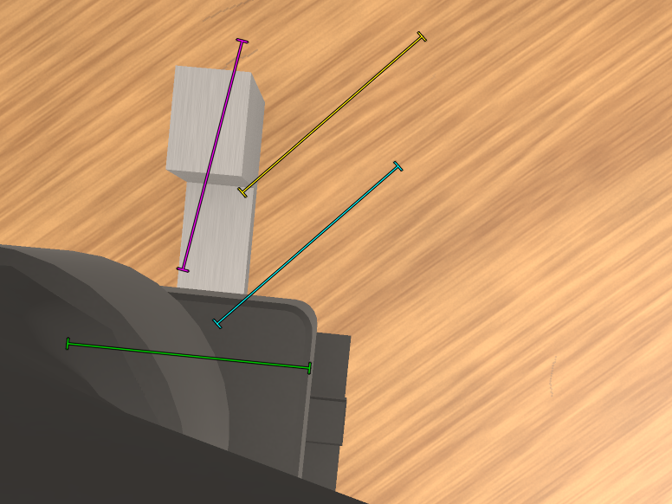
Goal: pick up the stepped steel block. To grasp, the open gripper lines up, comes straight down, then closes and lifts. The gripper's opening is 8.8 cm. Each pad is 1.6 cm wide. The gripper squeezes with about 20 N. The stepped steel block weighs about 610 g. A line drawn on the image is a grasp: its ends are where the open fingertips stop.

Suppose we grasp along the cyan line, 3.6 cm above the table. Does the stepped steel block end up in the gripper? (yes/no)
no
